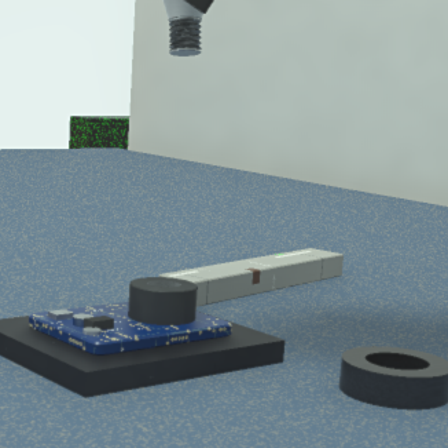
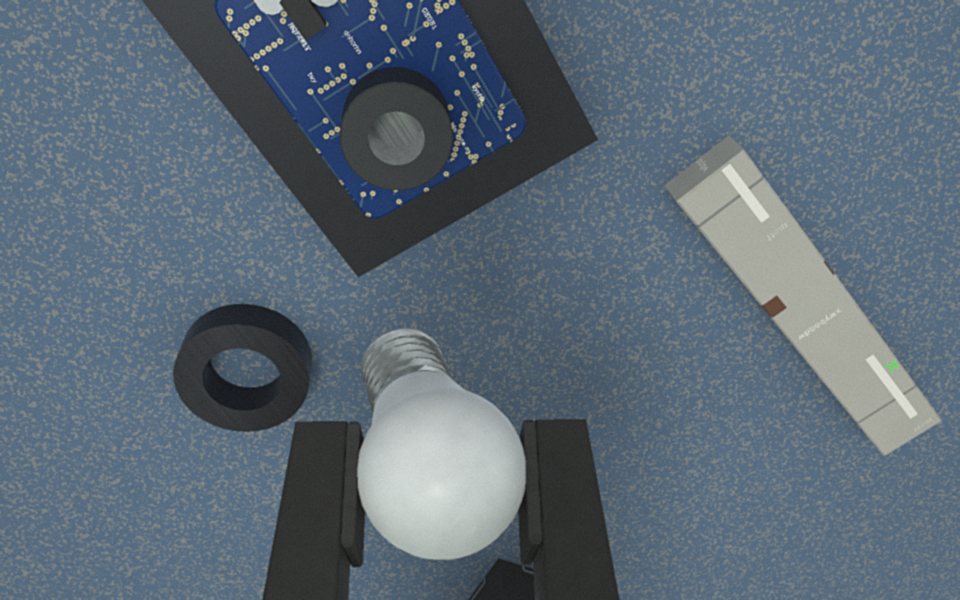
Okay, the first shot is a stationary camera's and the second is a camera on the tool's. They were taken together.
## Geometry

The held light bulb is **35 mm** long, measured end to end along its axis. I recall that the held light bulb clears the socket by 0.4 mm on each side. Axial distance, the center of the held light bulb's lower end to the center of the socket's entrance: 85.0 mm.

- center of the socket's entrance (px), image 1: (163, 283)
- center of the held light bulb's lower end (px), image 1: (185, 53)
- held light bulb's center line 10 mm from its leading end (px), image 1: (185, 25)
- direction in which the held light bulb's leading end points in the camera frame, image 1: [0.01, 1.00, 0.07]
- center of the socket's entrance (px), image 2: (396, 138)
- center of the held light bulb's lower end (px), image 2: (400, 361)
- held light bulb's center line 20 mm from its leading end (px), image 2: (432, 446)
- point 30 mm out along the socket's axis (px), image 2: (397, 190)
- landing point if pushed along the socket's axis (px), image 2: (397, 151)
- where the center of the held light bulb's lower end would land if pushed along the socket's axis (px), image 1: (171, 284)

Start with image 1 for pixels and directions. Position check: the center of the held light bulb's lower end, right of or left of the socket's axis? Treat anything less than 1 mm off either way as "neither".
right

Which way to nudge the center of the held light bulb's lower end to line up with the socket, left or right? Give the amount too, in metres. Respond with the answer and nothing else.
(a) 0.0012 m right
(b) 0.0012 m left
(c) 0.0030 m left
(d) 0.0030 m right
c

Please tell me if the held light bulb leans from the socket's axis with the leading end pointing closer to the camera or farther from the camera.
closer

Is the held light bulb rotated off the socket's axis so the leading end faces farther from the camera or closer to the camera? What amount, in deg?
10 degrees closer
